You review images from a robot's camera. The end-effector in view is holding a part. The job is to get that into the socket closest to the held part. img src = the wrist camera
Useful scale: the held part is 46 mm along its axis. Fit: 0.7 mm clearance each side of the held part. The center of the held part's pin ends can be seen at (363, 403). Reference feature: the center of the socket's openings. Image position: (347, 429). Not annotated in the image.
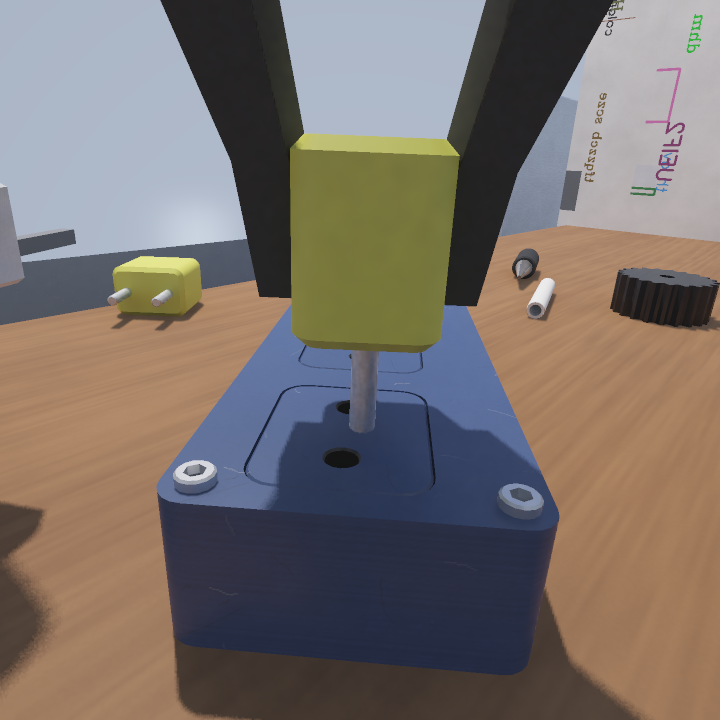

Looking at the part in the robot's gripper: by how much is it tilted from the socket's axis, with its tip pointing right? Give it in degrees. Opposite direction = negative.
0
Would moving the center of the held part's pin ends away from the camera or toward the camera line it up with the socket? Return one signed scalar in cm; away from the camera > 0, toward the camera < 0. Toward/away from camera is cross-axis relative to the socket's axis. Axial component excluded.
-0.45
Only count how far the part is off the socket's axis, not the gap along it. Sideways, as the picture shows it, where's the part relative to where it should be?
Too far right
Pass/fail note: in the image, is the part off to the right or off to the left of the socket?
Off to the right
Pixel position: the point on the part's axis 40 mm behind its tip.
(373, 180)
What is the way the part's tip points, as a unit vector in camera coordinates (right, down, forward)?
[-0.04, 0.93, 0.38]
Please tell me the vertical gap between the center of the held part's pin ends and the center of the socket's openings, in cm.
0.32 cm
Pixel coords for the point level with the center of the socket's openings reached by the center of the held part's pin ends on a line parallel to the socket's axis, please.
(362, 419)
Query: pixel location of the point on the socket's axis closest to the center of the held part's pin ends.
(347, 414)
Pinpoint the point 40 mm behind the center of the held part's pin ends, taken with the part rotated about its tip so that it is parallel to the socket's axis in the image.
(373, 179)
